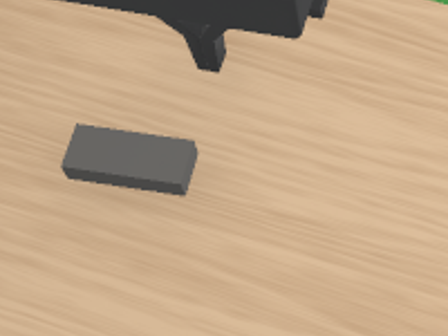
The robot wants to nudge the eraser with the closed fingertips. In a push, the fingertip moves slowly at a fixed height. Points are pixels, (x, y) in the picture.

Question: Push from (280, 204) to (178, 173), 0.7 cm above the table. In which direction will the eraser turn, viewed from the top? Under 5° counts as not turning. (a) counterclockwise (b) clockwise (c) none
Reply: c
